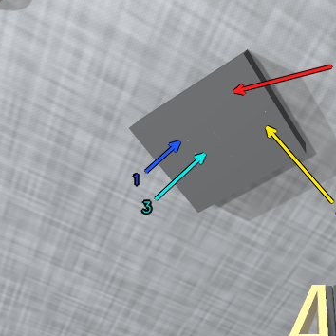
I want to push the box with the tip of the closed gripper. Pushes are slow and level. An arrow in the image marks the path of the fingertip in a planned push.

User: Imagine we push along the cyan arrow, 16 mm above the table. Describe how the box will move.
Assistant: It slides along with almost no turn.
